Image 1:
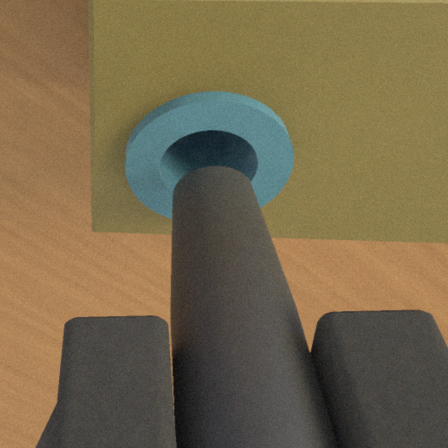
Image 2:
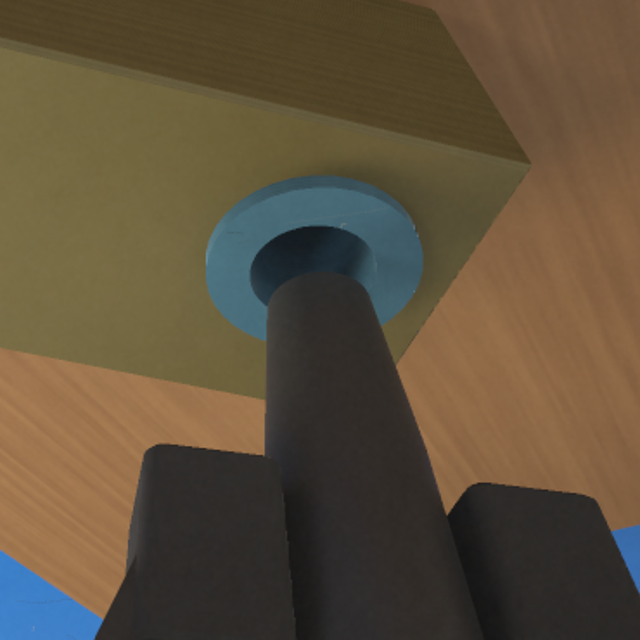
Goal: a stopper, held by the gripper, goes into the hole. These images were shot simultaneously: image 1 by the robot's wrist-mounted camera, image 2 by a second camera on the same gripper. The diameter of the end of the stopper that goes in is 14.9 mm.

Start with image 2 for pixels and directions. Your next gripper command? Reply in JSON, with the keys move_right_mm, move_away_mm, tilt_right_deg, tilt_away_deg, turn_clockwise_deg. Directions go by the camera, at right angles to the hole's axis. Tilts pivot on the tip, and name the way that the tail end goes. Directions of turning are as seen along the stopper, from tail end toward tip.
{"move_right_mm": 0.0, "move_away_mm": 0.0, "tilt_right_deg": 0, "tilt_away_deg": 0, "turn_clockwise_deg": 0}
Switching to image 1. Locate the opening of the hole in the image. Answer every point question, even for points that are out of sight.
(208, 167)
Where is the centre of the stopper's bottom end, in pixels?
(212, 195)
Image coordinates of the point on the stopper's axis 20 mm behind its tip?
(232, 314)
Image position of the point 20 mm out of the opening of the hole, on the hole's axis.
(225, 273)
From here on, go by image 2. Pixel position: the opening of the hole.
(312, 274)
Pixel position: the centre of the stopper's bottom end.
(318, 309)
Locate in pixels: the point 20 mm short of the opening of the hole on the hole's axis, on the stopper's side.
(335, 410)
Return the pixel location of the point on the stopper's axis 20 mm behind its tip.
(344, 462)
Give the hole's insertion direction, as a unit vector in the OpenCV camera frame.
[0.06, -0.62, 0.78]
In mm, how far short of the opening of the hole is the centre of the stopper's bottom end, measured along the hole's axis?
6 mm
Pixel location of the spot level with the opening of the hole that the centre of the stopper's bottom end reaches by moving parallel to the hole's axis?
(312, 274)
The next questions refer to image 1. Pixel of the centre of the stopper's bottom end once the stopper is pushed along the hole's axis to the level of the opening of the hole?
(207, 167)
